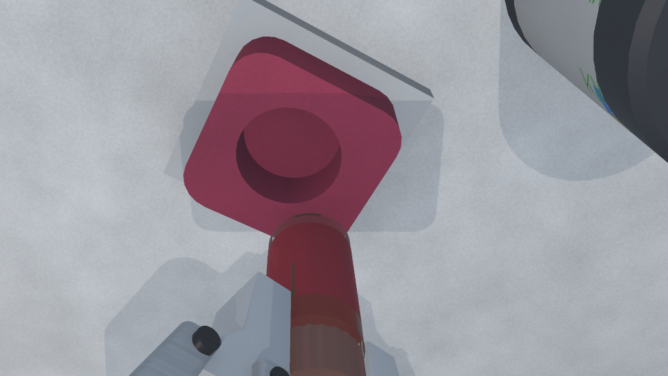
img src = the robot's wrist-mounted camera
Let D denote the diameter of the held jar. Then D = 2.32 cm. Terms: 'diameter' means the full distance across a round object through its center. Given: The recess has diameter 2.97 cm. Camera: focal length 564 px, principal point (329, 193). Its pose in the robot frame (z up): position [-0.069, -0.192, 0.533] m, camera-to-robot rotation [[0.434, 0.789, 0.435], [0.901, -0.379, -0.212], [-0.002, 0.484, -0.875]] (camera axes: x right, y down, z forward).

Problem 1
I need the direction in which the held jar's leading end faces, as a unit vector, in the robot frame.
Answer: [-0.04, -0.04, -1.00]
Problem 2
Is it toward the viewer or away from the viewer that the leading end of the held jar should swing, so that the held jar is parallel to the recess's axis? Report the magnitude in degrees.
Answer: Away, 1.0 degrees
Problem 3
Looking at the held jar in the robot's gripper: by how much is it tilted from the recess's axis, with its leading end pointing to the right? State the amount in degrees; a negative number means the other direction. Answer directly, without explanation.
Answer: -3.1
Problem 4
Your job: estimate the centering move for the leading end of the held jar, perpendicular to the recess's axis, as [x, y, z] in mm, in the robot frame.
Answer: [-23.2, 4.9, 0.0]
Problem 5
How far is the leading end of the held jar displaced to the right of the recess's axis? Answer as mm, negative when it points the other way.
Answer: 8.2
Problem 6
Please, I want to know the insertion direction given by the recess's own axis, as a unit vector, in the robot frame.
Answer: [0.00, 0.00, -1.00]
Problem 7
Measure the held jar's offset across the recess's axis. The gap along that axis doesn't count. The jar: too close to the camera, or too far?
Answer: Too far
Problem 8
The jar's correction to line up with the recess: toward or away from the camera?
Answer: Toward
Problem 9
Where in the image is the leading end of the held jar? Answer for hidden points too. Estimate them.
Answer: (309, 243)
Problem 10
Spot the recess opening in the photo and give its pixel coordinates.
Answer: (288, 157)
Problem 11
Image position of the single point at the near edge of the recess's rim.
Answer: (293, 107)
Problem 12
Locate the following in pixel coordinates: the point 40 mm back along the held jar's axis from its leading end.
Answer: (312, 346)
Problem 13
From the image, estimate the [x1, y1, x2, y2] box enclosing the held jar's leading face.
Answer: [276, 215, 342, 269]
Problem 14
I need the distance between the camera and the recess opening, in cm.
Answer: 15.9 cm
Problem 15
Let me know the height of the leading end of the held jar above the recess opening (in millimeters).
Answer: 8.8 mm
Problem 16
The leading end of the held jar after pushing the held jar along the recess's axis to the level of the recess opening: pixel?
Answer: (310, 227)
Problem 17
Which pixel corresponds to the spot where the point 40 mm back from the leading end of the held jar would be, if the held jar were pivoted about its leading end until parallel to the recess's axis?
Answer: (303, 343)
